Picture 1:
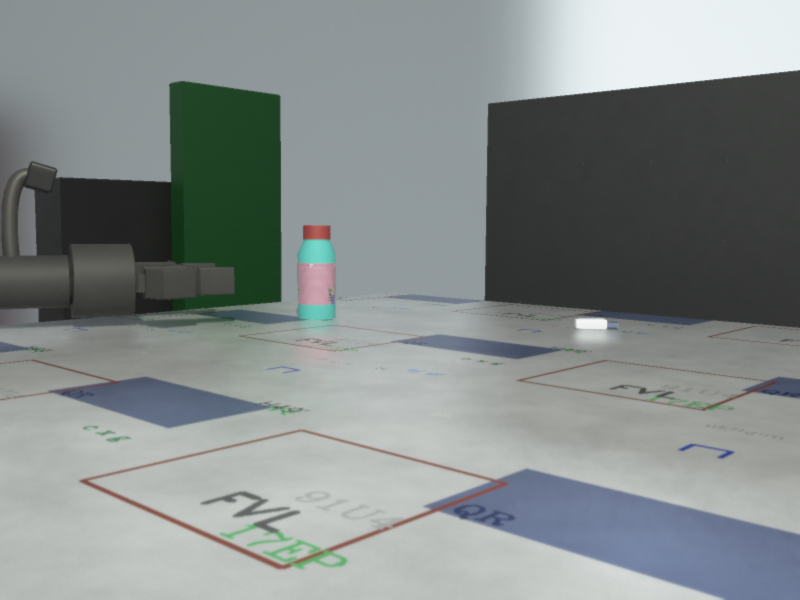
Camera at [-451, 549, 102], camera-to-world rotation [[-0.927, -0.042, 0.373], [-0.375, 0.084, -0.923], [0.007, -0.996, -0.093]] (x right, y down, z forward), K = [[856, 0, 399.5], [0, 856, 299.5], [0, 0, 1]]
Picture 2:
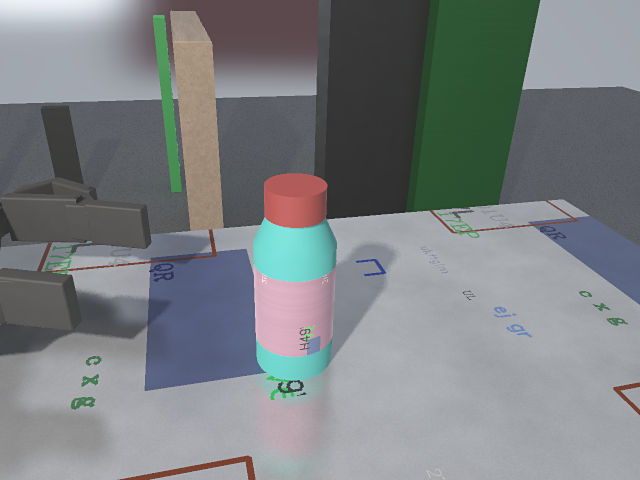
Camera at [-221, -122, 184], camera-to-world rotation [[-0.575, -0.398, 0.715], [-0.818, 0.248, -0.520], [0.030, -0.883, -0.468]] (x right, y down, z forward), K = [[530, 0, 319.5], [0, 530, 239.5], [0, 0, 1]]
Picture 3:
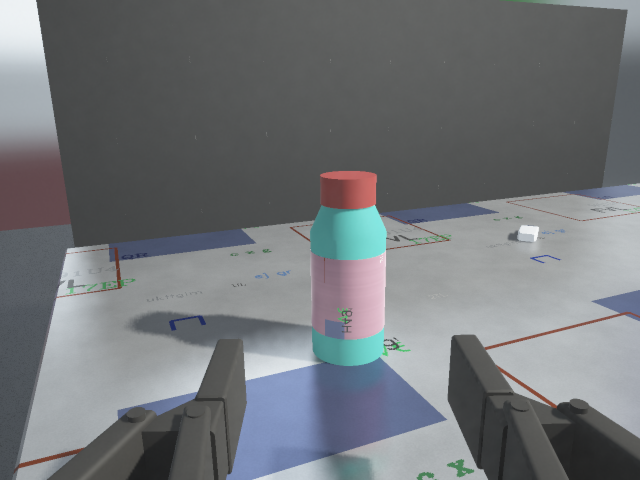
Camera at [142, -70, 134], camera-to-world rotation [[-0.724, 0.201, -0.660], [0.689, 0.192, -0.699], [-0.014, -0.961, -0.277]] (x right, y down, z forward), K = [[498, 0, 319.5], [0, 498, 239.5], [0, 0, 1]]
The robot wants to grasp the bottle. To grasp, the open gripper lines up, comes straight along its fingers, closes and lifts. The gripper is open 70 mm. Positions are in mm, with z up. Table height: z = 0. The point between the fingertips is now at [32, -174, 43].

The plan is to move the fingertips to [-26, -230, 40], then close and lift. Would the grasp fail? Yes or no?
Yes

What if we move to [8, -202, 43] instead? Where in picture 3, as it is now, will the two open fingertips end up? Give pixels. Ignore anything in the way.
[253, 325] and [422, 322]

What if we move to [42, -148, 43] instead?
[269, 420] and [508, 415]

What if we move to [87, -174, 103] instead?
[38, 236] and [334, 231]

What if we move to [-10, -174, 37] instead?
[332, 346] and [505, 343]

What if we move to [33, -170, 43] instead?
[250, 379] and [459, 375]

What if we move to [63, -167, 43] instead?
[170, 423] and [412, 419]
